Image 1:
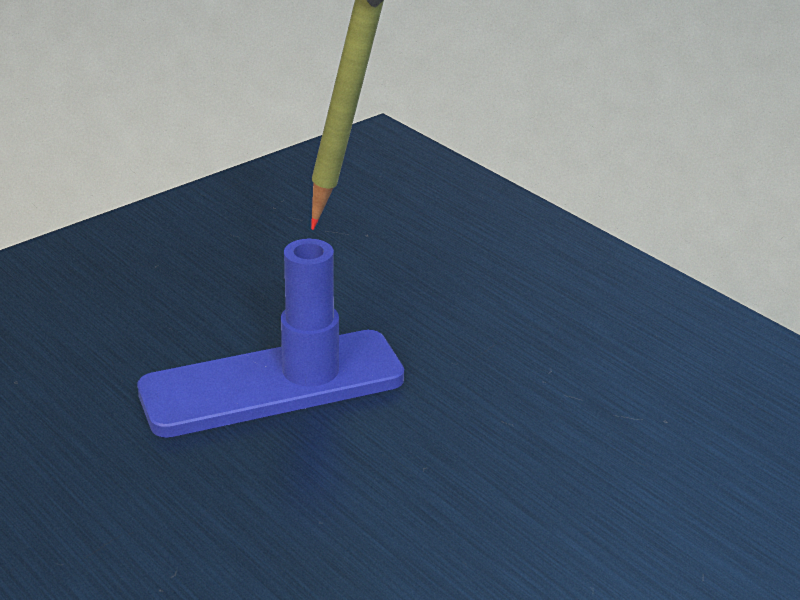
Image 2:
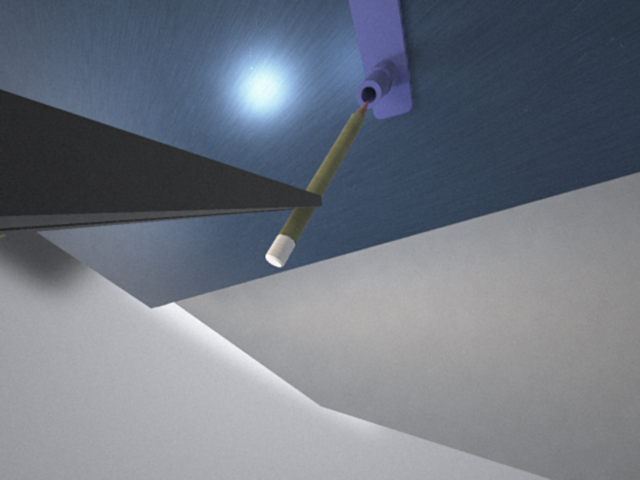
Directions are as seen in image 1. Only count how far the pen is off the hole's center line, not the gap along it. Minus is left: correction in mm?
-1.7 mm
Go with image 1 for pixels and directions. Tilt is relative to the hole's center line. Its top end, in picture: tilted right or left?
right
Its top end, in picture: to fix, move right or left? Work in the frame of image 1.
left
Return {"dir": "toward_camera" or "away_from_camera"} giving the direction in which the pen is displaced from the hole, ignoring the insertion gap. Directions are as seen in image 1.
{"dir": "away_from_camera"}
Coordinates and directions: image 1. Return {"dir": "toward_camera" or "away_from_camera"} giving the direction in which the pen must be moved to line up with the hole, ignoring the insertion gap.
{"dir": "toward_camera"}
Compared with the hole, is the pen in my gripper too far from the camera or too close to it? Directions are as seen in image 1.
It's too far from the camera.
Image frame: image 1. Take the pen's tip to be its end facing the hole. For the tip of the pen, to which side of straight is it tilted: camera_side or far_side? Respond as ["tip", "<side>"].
["tip", "far_side"]
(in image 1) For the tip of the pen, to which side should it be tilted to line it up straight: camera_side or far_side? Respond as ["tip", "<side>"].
["tip", "camera_side"]
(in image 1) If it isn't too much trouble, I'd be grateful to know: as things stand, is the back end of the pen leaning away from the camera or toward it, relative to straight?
Toward
